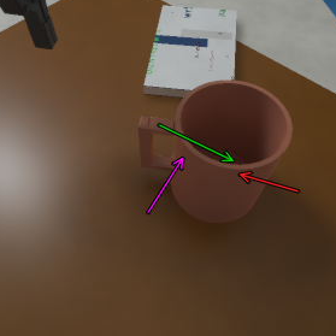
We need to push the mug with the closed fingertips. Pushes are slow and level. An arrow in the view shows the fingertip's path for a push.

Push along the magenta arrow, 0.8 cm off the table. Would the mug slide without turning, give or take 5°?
No
